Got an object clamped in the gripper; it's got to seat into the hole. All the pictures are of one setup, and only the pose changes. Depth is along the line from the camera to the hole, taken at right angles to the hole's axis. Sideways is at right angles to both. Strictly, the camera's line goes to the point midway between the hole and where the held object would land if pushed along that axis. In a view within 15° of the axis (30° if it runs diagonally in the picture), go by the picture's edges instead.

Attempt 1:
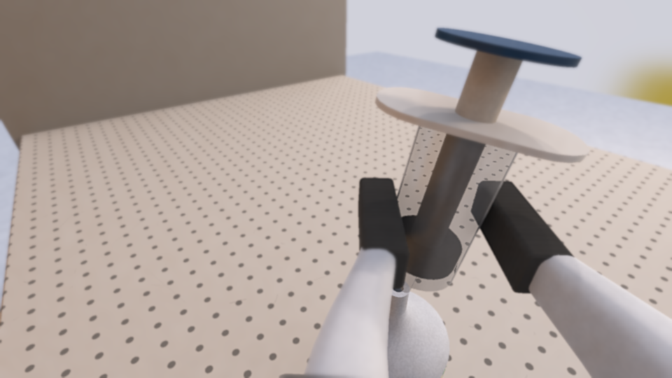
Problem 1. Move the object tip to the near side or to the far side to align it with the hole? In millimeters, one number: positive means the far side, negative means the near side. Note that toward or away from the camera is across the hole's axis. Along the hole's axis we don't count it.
9
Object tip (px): (405, 289)

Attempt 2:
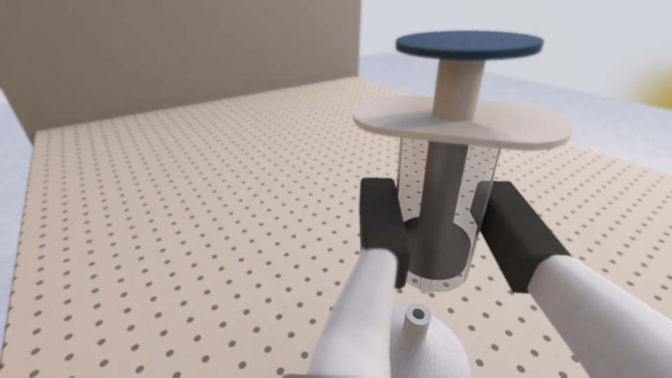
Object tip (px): (424, 290)

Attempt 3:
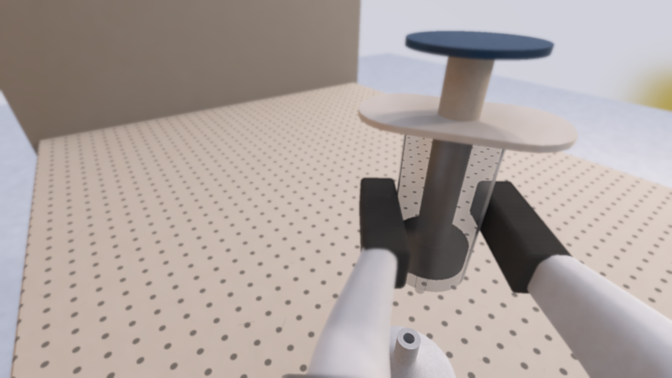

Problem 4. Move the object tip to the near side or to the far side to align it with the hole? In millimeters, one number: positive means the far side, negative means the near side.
0

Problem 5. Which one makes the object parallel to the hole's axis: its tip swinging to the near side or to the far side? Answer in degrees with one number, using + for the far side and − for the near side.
0
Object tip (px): (419, 290)

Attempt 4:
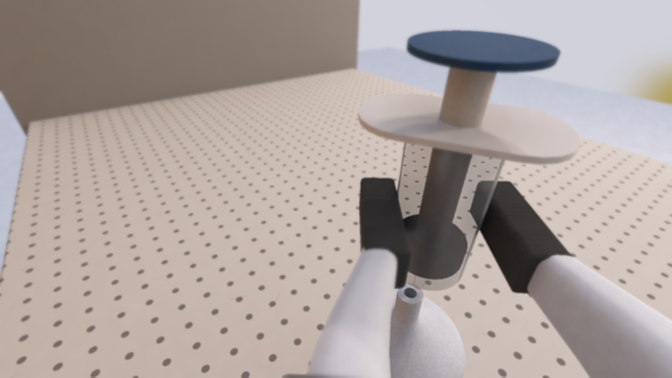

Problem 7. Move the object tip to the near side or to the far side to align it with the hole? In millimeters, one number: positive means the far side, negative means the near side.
-2

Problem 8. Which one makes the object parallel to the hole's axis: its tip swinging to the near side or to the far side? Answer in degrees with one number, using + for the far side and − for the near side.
-3
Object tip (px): (418, 285)

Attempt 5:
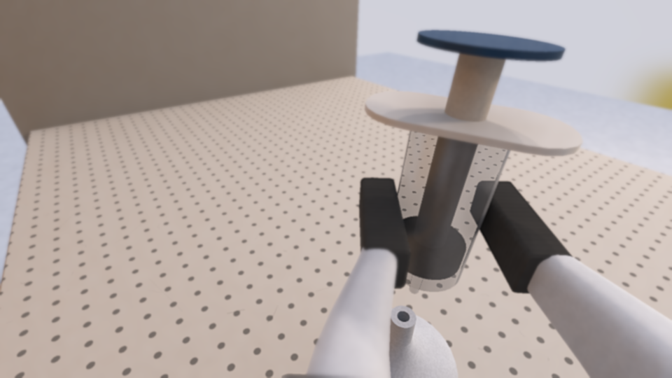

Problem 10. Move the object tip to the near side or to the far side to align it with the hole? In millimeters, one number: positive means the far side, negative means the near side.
-3

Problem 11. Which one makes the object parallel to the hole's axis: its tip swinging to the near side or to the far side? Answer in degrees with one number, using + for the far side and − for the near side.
1
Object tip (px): (413, 290)

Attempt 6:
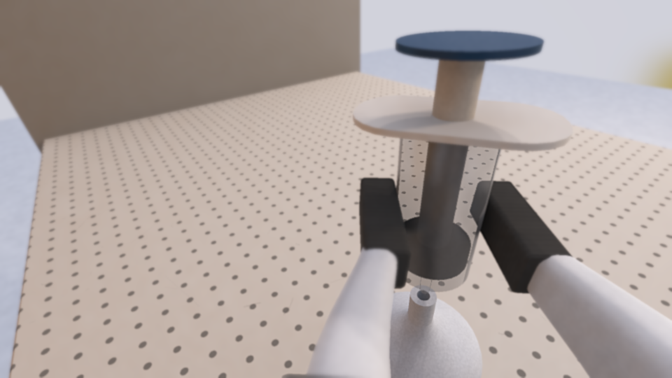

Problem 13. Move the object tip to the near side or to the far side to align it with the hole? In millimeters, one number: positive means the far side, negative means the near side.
0

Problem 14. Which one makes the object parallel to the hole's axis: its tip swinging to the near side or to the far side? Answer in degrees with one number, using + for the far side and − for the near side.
0
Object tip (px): (424, 289)

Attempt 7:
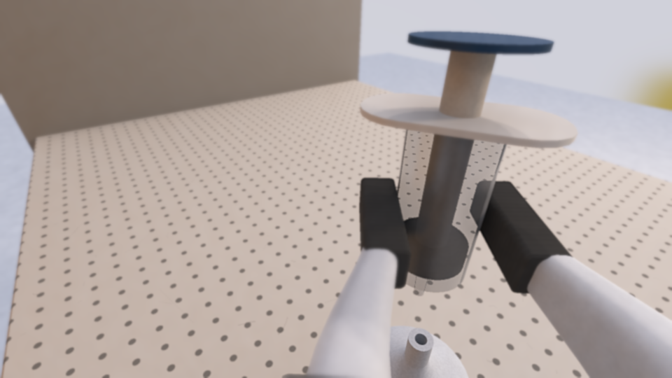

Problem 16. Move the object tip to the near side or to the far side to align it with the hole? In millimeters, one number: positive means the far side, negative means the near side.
-2

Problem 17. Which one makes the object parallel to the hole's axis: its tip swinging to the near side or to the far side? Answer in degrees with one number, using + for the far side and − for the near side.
2
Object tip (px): (418, 292)

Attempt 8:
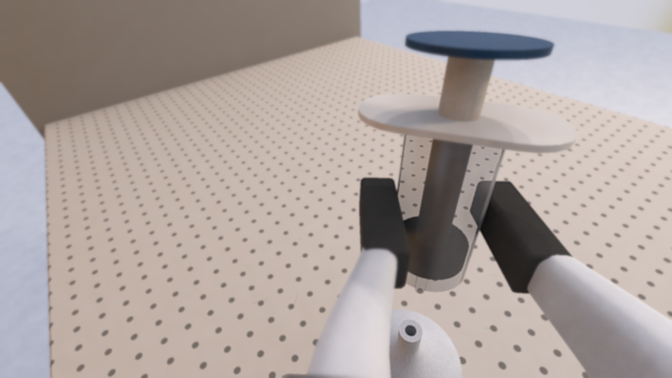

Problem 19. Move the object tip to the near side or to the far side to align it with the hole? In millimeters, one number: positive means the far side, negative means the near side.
-1

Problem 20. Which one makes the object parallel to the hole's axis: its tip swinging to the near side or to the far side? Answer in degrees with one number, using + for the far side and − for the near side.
9
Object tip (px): (419, 290)
